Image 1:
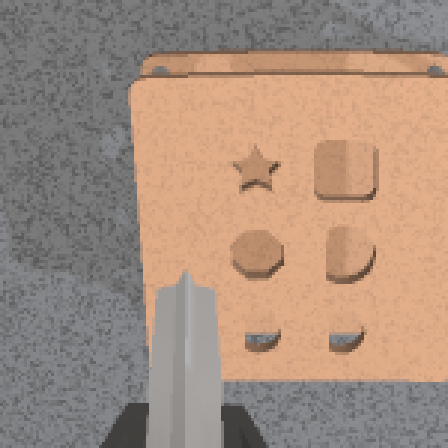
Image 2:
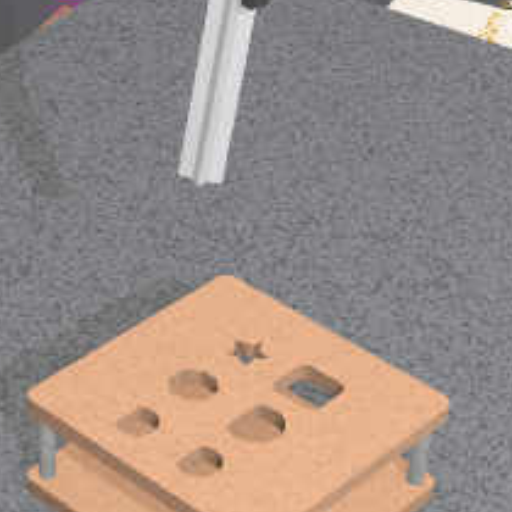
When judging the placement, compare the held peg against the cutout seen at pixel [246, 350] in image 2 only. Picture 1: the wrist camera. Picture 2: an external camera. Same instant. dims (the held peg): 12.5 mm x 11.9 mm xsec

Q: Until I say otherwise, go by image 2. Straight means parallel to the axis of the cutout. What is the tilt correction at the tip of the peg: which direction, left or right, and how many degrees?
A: Right, 5°
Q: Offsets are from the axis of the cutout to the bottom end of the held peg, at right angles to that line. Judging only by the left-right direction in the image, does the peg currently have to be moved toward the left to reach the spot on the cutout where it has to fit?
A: No
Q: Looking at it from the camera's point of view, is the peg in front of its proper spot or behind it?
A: behind
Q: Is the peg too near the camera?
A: No
